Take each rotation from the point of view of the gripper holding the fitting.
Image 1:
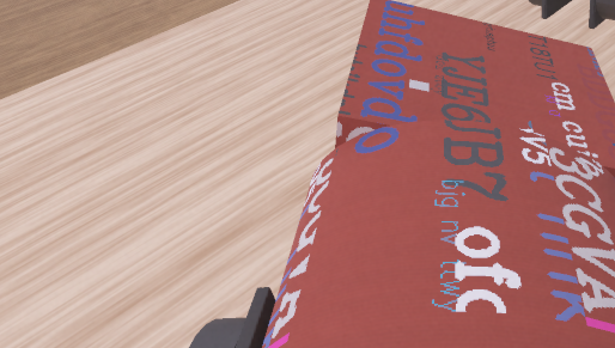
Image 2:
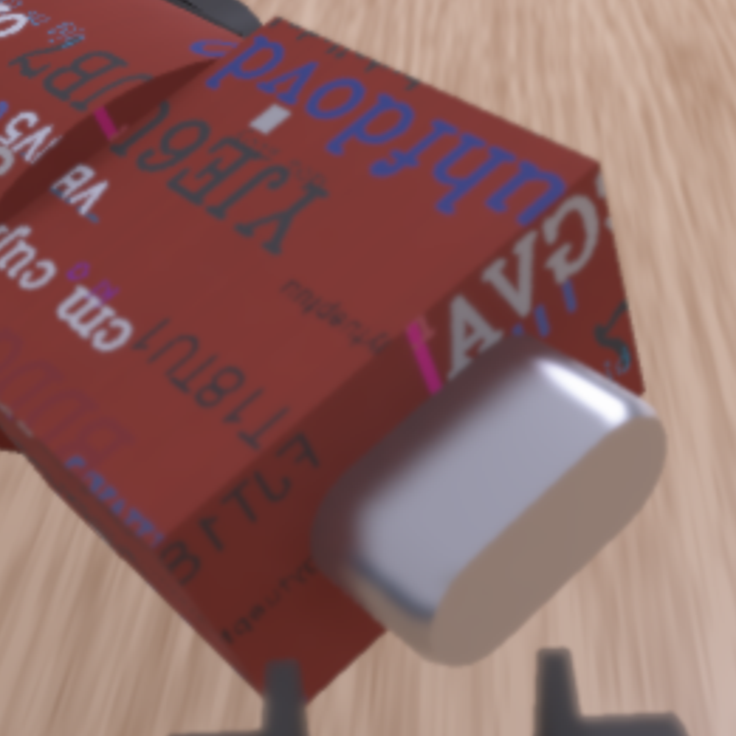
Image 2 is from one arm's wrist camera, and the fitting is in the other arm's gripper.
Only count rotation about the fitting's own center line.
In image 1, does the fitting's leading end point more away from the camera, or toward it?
Away

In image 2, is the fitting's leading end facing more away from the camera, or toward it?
Toward

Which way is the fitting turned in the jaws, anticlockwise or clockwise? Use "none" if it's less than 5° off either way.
Clockwise
